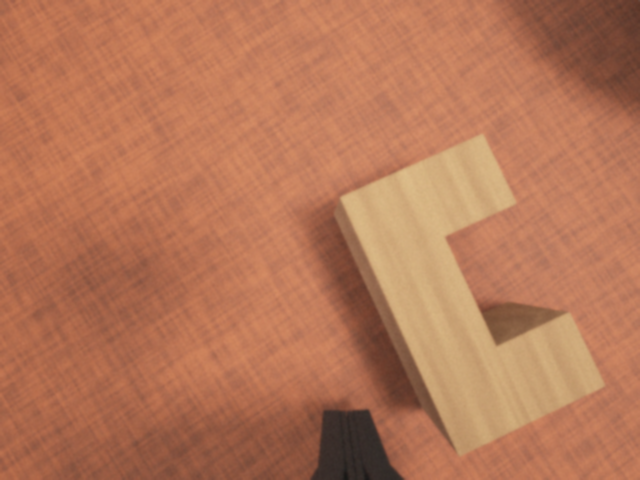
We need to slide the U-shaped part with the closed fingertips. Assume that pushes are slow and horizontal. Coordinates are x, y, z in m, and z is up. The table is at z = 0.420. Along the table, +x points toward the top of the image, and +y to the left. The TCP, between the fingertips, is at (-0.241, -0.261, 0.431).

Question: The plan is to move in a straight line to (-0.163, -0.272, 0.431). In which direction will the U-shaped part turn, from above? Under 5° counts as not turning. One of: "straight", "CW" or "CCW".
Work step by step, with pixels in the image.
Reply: The push goes from (346, 428) to (377, 190).
In the image, it goes mostly up.
The center of mass is at (441, 291). Projected to the push's height, it's at (434, 290).
The push's line passes left of the center of mass.
Pushing up, left of the center of mass, turns it clockwise.
Answer: CW
